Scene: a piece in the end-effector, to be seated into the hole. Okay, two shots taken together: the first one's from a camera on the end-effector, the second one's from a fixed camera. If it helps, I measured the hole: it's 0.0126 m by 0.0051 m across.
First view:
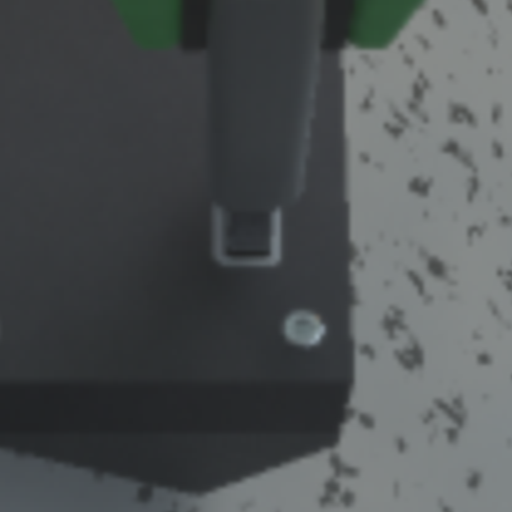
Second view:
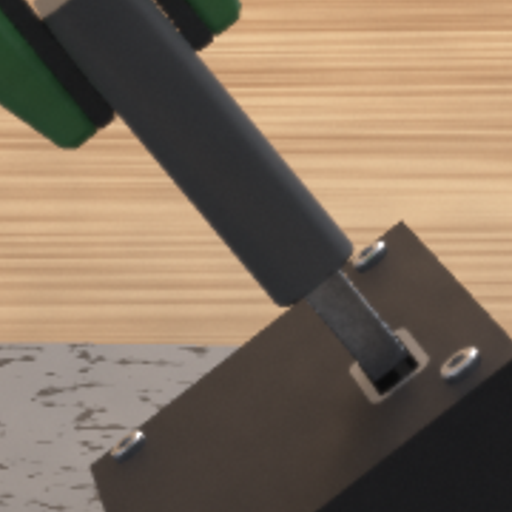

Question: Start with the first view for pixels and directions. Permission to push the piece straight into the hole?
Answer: Yes. It's lined up and straight, so slide it straight in.
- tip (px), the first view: [249, 200]
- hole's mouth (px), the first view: [247, 205]
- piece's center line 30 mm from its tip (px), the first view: [259, 54]
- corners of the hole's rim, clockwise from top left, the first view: [223, 153], [269, 153], [271, 257], [224, 257]
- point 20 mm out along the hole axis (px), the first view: [255, 113]
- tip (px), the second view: [381, 354]
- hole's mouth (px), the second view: [388, 365]
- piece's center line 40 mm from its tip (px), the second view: [137, 59]
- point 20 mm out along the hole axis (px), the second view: [270, 218]
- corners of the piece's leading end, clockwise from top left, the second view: [353, 353], [387, 325], [411, 356], [375, 384]
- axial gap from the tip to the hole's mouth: 1 mm
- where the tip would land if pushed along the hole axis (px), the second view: [390, 364]
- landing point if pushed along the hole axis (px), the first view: [248, 206]
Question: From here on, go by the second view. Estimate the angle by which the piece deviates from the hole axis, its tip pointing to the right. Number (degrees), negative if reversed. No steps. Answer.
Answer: 1
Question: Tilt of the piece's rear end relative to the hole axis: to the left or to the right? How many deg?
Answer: left, 1°
